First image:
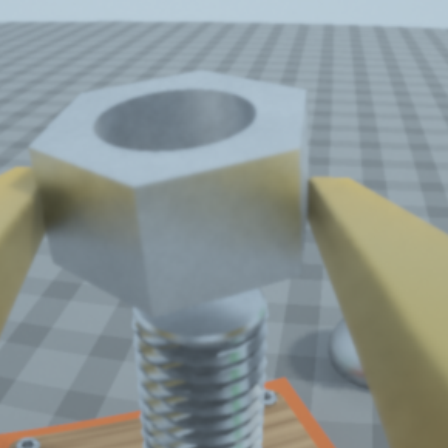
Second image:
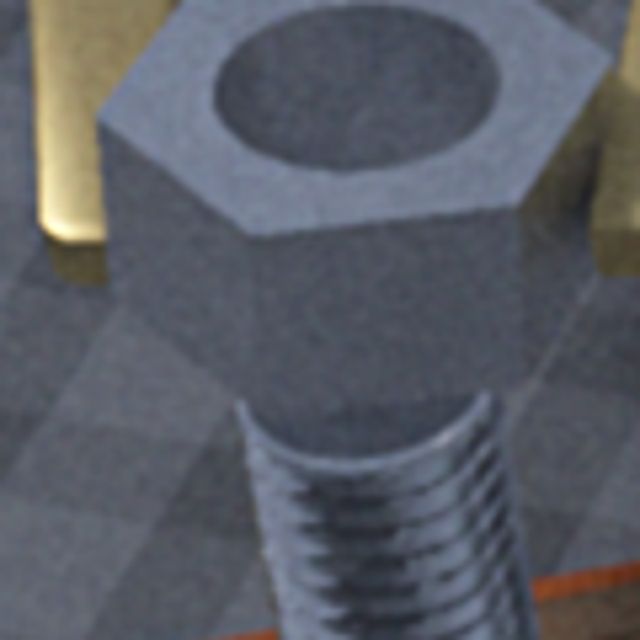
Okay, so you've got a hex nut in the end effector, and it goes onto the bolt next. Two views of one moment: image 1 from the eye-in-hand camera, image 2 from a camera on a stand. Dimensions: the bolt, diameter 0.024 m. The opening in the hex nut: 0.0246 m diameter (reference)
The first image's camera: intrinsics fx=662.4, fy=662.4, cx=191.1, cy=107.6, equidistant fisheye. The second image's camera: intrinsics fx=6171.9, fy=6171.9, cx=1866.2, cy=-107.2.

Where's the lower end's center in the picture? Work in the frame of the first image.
(186, 232)
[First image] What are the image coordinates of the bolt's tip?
(199, 299)
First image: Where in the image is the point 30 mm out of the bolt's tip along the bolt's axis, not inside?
(195, 134)
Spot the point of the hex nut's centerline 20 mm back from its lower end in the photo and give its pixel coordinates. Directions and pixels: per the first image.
(174, 119)
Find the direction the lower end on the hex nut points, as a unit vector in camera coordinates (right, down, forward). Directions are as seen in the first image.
[0.09, 0.93, 0.36]
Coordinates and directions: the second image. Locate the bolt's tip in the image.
(365, 376)
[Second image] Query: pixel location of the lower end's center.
(368, 269)
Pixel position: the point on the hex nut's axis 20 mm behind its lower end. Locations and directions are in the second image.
(357, 89)
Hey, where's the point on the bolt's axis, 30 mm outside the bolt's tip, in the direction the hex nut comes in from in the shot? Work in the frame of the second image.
(323, 127)
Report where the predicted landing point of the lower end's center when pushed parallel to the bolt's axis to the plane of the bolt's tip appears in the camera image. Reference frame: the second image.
(385, 376)
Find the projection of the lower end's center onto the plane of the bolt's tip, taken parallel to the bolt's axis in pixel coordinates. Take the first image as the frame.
(189, 300)
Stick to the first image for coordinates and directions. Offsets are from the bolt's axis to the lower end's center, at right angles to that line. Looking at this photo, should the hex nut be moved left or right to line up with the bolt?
It should be moved right.
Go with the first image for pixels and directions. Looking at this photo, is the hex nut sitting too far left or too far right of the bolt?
It's sitting too far left.
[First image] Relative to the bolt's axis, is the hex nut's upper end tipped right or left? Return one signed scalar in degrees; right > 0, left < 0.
-3.7
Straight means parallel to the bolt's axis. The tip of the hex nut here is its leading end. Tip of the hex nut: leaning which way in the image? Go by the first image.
Right
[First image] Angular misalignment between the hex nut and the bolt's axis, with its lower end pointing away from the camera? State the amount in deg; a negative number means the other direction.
4.2
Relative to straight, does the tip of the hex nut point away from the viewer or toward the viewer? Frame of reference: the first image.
away
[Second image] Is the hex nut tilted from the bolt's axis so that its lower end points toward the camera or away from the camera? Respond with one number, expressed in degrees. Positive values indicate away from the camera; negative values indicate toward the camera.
-3.0
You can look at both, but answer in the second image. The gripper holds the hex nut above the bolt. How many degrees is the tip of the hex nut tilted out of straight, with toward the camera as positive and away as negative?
+3.0°
